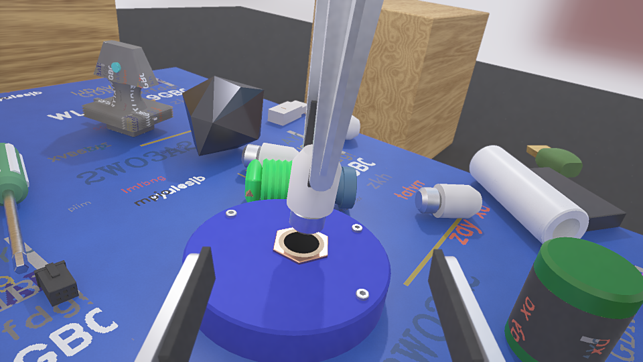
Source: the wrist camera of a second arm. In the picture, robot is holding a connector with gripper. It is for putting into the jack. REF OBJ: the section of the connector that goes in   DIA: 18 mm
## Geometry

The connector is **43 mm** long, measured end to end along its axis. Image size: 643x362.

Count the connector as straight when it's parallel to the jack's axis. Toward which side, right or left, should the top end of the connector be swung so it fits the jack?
left
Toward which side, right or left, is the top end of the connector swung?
right
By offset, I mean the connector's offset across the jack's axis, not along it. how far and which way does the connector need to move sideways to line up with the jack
1.3 mm left
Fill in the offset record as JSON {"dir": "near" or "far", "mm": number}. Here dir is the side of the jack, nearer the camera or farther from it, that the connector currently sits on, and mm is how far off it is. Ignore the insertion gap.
{"dir": "far", "mm": 2.3}
